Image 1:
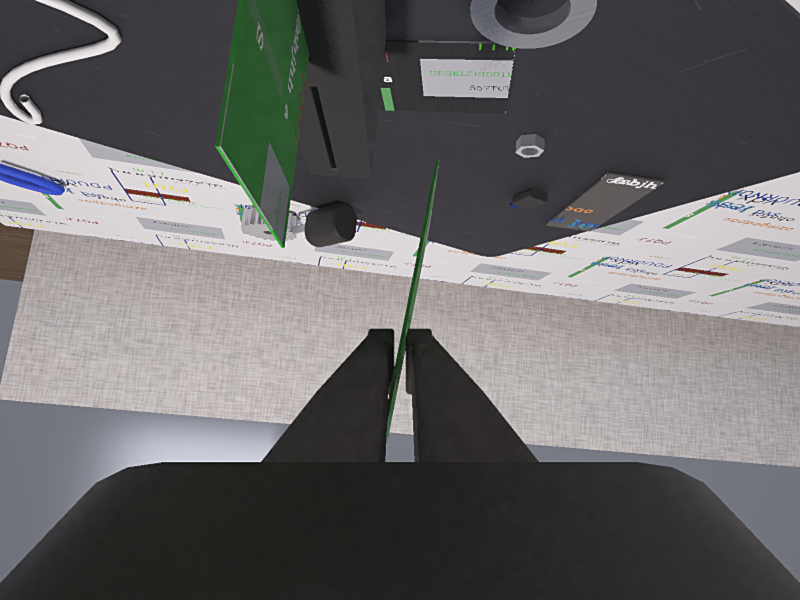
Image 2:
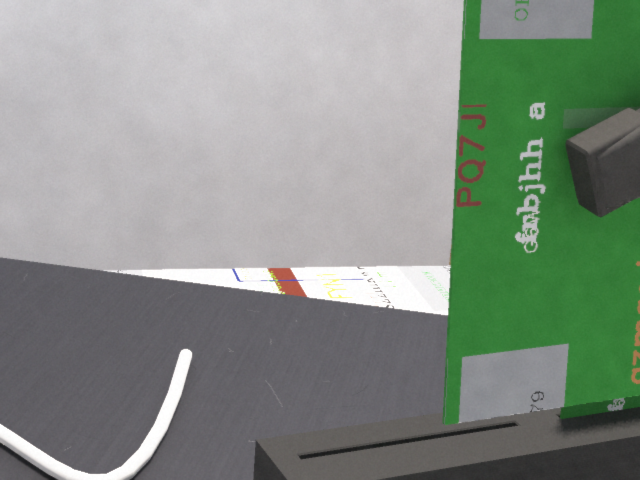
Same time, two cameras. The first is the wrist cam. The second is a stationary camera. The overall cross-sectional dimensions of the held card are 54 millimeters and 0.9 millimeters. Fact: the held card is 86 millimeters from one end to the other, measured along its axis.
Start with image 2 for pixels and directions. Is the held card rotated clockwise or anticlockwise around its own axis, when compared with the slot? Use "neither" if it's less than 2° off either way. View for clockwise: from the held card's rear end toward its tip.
neither
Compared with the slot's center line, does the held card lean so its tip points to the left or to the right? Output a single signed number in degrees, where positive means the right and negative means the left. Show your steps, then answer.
Tip at (563, 406)
50 mm back along its center line: (582, 153)
If it were straight, that would be at (601, 159)
The difference has a component of 18.1 px to the left
At about 5.54 px/mm, that's 18.1 / 5.54 = 3.3 mm
Its rear end leans asin(3.3 / 50) = 4° that way, so its tip points to the right
So: +4
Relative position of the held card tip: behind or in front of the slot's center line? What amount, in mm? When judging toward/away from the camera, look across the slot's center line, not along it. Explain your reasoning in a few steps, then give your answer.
Image 2: tip at (563, 406), slot at (412, 439)
Image 1: tip at (432, 198), slot at (325, 133)
Let g be the gap along the axis, d the offset away from image 2's camera, and s the offset to the right in image 2
s ≈ 30.0 mm
In image 2 it looks 9.8 mm out along the axis: 0.89 g + 0.46 d - 0.03 s = 9.8
In image 1 it looks 33.7 mm across the axis (right is positive): -0.91 d + 0.42 s = 33.7
Solving: g = 24.0 mm, d = -23.2 mm
So: In front, 23.2 mm
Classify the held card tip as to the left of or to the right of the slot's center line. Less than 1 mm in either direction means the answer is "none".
Right
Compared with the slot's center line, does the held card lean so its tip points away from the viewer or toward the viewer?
Toward
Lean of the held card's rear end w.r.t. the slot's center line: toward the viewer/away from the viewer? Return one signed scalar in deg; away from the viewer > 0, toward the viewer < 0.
+5
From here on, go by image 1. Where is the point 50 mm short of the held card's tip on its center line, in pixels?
(399, 362)
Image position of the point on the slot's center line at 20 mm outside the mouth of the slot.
(318, 190)
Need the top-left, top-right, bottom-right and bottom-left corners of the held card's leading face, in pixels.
(435, 161), (439, 161), (429, 226), (427, 226)
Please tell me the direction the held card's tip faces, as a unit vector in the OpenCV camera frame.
[0.19, -0.96, 0.21]
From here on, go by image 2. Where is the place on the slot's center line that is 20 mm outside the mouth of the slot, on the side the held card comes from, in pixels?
(421, 357)
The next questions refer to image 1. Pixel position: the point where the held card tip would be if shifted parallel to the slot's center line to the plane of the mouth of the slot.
(437, 125)
